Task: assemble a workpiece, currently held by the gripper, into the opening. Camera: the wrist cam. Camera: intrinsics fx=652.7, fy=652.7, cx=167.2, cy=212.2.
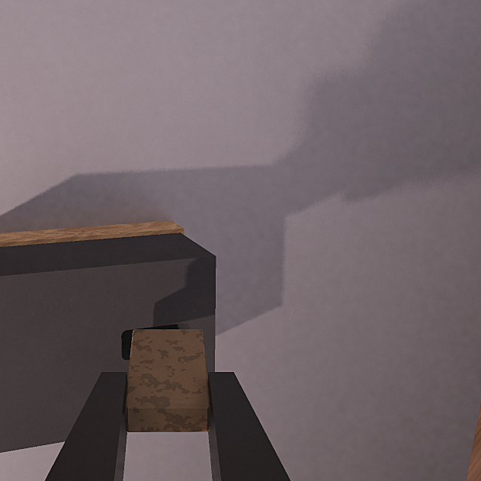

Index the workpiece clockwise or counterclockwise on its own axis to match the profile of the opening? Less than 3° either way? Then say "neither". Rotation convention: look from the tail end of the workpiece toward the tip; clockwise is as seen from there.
neither
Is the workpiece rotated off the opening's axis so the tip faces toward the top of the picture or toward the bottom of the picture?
up
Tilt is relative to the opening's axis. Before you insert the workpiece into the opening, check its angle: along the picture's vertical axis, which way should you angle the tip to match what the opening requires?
Down
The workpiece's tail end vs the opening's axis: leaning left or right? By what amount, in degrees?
18° left
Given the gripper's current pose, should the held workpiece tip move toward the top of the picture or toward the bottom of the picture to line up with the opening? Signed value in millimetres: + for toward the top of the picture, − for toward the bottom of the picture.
-5
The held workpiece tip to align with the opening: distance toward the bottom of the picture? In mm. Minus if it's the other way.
5
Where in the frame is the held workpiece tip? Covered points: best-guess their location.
(167, 340)
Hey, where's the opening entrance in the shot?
(156, 341)
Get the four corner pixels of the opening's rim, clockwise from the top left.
(121, 330), (189, 322), (189, 351), (121, 360)
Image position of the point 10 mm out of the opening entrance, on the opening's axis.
(165, 352)
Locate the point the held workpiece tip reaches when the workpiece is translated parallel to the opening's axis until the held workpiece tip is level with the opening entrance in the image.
(156, 326)
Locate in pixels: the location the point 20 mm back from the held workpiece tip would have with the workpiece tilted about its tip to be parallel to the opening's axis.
(188, 365)
